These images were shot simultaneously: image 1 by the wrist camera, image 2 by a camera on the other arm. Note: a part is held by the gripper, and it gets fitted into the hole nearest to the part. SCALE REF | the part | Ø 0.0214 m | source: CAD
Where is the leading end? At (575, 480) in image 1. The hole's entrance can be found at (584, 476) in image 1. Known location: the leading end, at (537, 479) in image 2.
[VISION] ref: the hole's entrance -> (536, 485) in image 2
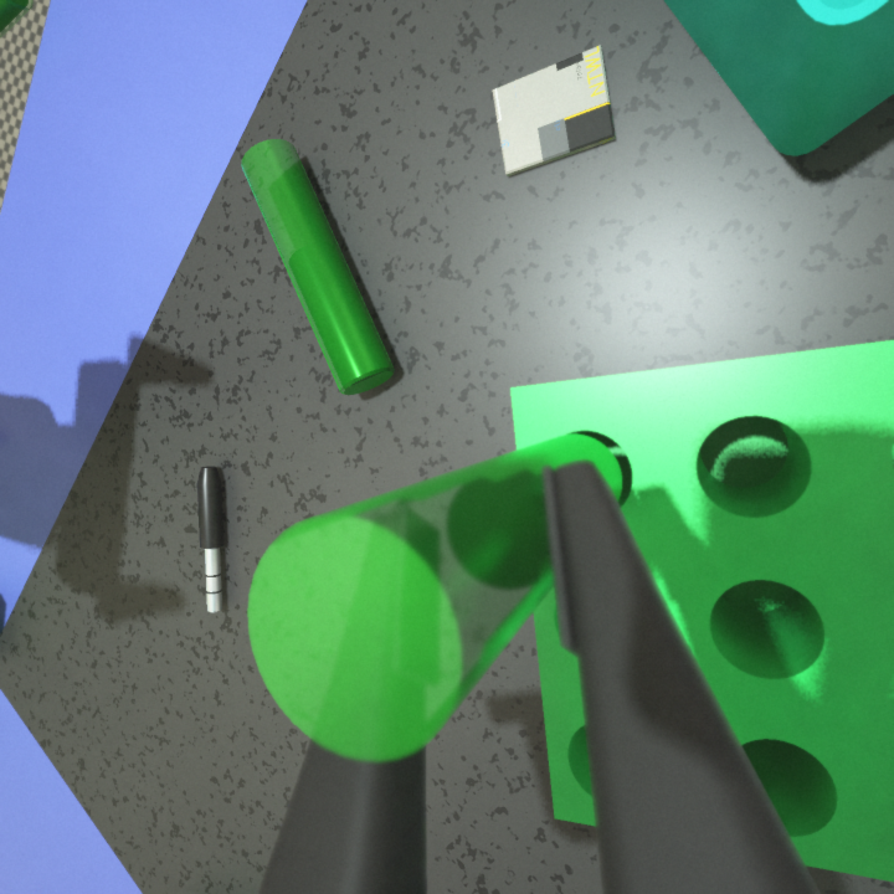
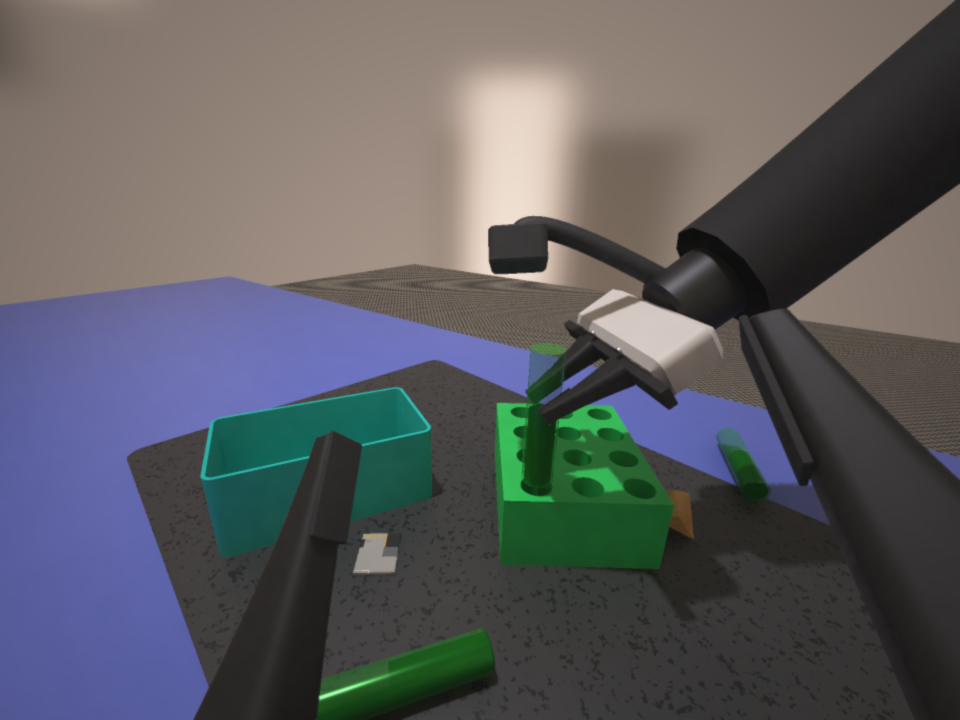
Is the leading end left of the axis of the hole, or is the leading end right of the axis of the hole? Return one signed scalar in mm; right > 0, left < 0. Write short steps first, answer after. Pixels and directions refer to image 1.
Leading end at (575, 480), hole at (584, 476)
Gap along the axis ≈ 6.2 mm
Pushed straight in, it lands at (580, 476)
Its miss has a component of 4.4 px left
Scale that way ≈ 4.21 px/mm
Offset = 4.4 / 4.21 = 1.0 mm
Answer: -1.0
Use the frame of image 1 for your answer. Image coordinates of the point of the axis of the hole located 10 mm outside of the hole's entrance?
(576, 482)
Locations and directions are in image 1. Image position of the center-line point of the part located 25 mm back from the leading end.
(548, 498)
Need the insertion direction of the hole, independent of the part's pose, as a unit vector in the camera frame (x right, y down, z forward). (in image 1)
[0.41, -0.09, 0.91]
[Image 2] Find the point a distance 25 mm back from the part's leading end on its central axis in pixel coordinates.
(539, 447)
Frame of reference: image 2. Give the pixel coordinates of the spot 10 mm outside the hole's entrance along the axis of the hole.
(537, 473)
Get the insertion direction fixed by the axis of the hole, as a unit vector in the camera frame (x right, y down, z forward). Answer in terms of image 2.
[-0.02, 0.94, 0.35]
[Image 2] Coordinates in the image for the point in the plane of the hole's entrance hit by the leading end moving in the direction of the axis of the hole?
(536, 486)
